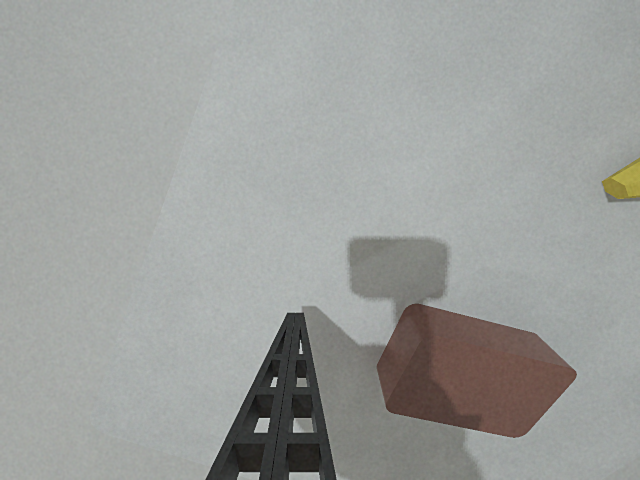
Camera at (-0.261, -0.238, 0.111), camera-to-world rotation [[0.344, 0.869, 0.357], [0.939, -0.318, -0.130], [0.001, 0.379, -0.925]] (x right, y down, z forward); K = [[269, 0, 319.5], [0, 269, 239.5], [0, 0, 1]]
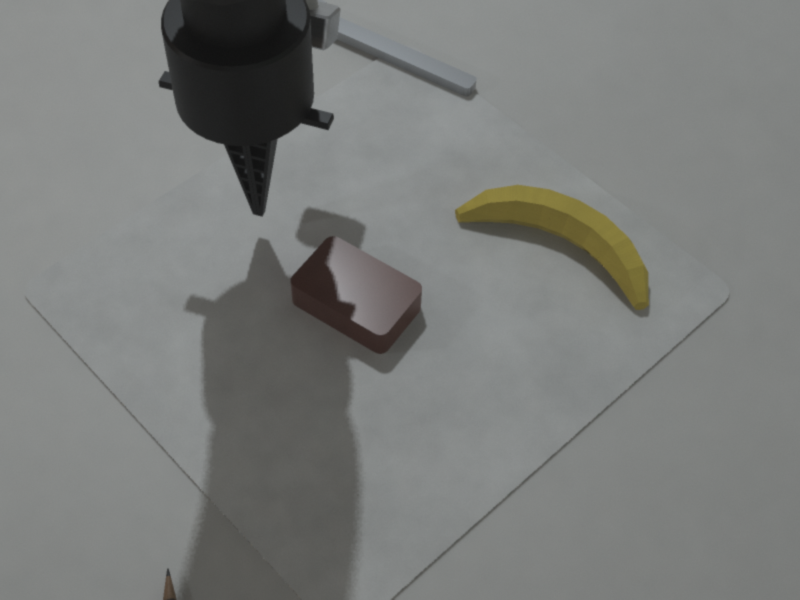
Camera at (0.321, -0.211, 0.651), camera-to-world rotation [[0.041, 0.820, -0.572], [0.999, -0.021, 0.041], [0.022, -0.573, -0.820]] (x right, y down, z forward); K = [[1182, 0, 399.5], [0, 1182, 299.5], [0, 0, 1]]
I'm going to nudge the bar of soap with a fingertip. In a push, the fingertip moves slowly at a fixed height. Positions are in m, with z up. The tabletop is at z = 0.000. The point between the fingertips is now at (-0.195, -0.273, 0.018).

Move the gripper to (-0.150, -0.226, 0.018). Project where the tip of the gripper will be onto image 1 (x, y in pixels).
(425, 364)

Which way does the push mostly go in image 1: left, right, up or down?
right

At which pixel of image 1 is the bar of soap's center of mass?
(466, 371)

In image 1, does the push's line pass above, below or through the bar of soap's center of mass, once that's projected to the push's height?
Through it

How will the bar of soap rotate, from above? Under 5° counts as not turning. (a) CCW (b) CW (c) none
c
